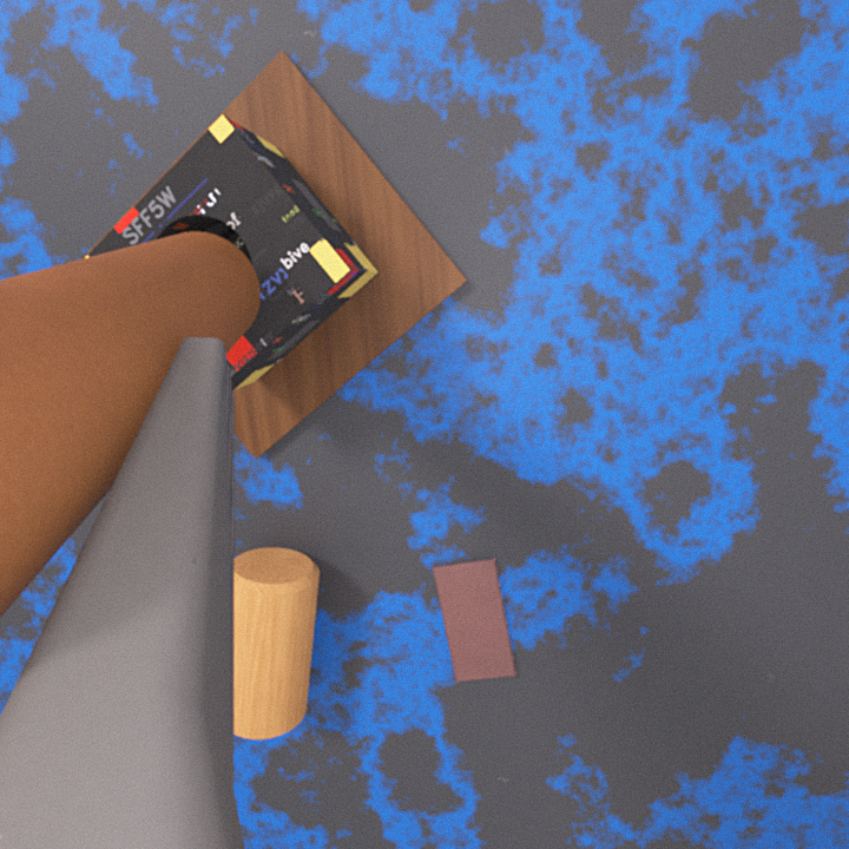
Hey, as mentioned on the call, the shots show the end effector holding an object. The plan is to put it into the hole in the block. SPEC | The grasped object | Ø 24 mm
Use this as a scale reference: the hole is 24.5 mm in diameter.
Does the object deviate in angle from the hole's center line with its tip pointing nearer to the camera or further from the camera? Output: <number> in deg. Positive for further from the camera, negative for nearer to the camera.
11
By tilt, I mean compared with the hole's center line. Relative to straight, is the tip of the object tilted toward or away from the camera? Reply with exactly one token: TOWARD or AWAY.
AWAY
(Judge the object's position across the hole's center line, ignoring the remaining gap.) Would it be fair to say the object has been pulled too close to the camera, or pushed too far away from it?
pulled
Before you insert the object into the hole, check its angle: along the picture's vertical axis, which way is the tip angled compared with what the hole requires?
Up
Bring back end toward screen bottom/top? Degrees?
Toward screen top, 8°
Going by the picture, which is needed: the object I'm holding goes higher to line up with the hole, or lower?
higher
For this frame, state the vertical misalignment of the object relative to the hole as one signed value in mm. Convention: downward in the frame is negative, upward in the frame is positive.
-3.9 mm
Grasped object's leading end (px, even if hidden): (204, 289)
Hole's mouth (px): (201, 271)
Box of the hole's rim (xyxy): [150, 214, 253, 326]
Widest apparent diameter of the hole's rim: 113 px
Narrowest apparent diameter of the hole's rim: 101 px
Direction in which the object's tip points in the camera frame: [-0.08, -0.35, 0.93]
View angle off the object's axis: 17°
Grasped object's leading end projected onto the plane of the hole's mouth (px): (222, 289)
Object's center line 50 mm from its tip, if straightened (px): (37, 293)
